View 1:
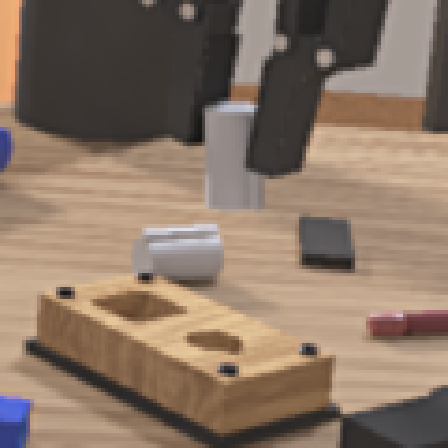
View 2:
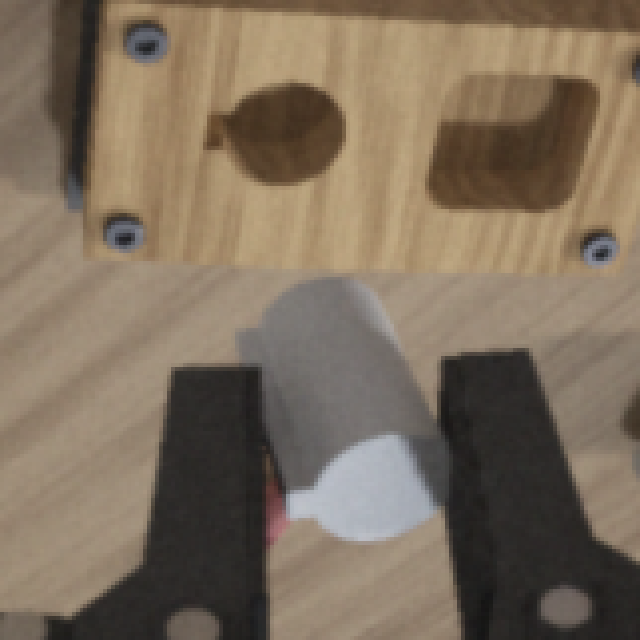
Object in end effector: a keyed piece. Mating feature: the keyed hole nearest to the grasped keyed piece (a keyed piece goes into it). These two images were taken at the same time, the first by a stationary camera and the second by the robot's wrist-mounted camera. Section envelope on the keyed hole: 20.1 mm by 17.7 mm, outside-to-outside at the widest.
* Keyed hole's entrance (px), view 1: (214, 340)
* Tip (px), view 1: (232, 204)
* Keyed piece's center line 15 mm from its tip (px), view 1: (232, 153)
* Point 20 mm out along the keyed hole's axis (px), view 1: (220, 275)
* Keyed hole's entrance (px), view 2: (284, 135)
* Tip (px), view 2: (320, 329)
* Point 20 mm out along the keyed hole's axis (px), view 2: (303, 216)
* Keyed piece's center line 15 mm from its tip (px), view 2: (352, 409)
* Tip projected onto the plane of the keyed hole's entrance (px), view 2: (279, 144)
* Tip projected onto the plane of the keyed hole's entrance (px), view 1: (219, 340)
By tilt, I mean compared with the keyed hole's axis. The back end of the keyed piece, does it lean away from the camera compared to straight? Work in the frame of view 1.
Yes
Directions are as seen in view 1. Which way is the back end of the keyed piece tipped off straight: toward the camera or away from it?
The back end is tipped away from the camera.
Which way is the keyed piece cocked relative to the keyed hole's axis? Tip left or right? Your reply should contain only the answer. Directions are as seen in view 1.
Right
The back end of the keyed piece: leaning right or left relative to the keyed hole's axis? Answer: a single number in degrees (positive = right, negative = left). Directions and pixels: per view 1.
-6
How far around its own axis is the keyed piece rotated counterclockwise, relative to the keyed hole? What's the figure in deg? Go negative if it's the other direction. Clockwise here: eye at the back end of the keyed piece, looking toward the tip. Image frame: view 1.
10
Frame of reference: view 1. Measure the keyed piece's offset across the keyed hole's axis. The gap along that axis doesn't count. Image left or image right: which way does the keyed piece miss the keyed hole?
Image right
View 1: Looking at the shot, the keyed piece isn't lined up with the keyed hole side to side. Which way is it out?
Right
